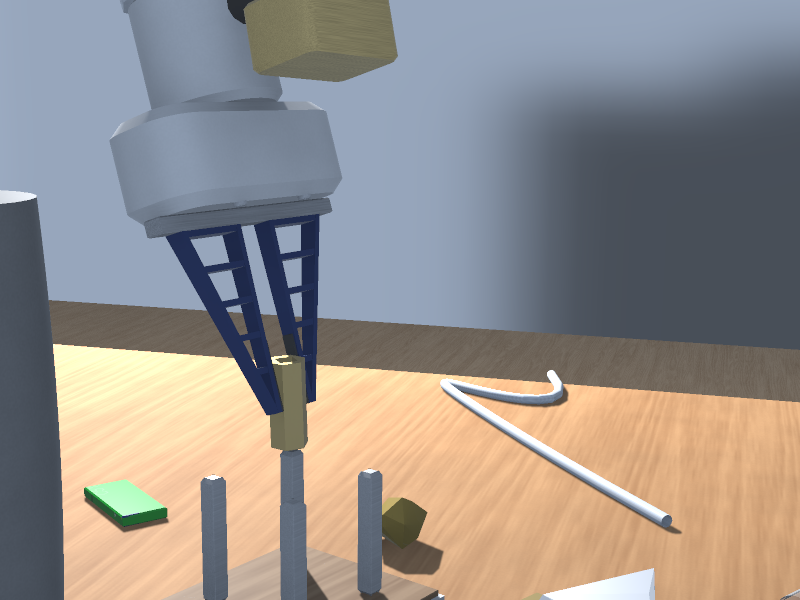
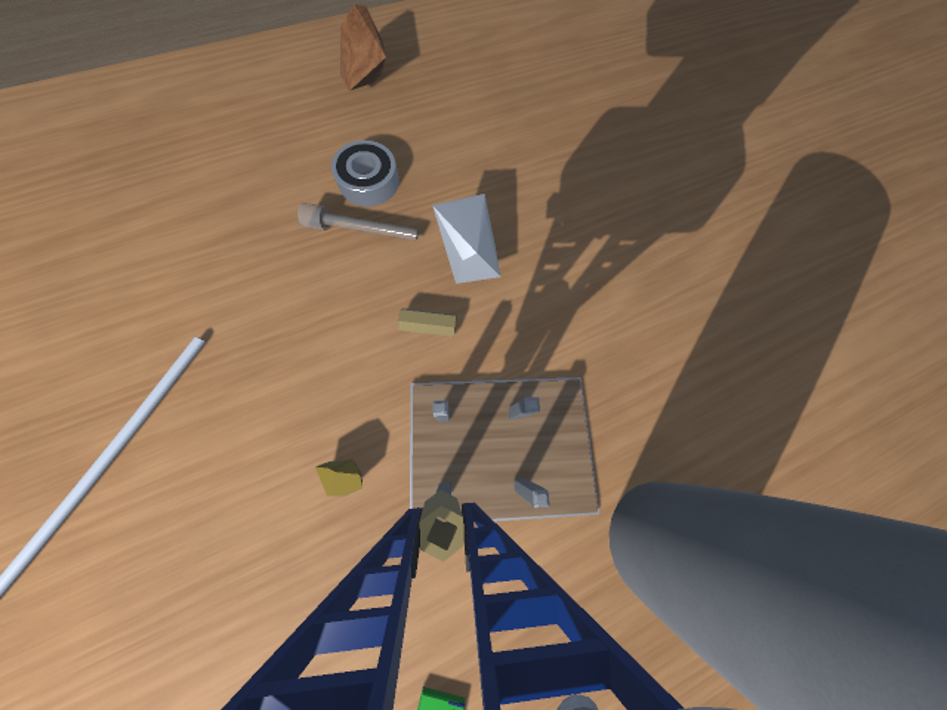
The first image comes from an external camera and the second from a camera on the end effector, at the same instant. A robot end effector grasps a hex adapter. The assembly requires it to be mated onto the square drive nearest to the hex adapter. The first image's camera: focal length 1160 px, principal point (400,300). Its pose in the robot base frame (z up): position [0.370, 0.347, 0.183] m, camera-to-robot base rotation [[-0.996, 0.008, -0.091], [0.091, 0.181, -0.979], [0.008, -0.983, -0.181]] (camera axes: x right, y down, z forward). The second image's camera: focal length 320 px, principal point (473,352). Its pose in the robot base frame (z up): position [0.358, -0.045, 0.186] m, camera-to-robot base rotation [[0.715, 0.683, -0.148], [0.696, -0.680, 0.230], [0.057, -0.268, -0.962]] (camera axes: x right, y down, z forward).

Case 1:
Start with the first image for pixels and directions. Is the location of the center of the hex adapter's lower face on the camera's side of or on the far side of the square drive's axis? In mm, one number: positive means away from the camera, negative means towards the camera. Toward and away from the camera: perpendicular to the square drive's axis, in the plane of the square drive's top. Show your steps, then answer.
Leading end at (289,445), square drive at (291,450)
Gap along the axis ≈ 1.7 mm
Pushed straight on, it lands at (289,449)
Its miss has a component of 0.8 px away from the camera
Scale that way ≈ 0.83 px/mm
Offset = 0.8 / 0.83 = 1.0 mm
So: 1.0

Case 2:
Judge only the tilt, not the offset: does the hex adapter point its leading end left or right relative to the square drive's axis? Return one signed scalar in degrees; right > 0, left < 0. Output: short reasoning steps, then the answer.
Leading end at (289,445)
30 mm back along its center line: (286,366)
If it were straight, that would be at (288,365)
The difference has a component of 2.5 px left
At about 2.76 px/mm, that's 2.5 / 2.76 = 0.9 mm
Its tail end leans asin(0.9 / 30) = 2° that way, so its leading end points right
So: 2

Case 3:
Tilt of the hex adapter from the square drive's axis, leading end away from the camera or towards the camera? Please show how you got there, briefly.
Leading end at (289,445)
30 mm back along its center line: (286,366)
If it were straight, that would be at (288,365)
The difference has a component of 0.6 px towards the camera
At about 0.65 px/mm, that's 0.6 / 0.65 = 0.9 mm
Its tail end leans asin(0.9 / 30) = 2° that way, so its leading end points away from the camera
So: Away

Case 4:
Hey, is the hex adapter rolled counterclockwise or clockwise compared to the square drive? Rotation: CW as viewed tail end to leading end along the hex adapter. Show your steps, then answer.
Across its leading end, its midline runs from (272,447) to (306,442)
Matched to the square drive, that would run from (277,450) to (301,440)
So it's rolled about 28° clockwise
So: Clockwise
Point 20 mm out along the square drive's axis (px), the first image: (291,397)
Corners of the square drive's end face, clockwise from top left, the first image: (281,450), (291,447), (301,449), (292,453)
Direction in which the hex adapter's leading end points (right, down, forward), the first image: [0.02, 0.98, 0.21]
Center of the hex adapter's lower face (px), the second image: (441,509)
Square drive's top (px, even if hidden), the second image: (442,505)
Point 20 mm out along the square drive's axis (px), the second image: (440,517)
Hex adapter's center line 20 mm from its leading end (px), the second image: (441,522)
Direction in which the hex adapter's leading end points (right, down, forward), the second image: [-0.10, 0.27, 0.96]
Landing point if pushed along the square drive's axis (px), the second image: (441,508)

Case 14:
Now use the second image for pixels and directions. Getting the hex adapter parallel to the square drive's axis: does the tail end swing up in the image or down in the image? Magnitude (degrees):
0 degrees

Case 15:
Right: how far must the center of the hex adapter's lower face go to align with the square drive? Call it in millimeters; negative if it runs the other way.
0.1
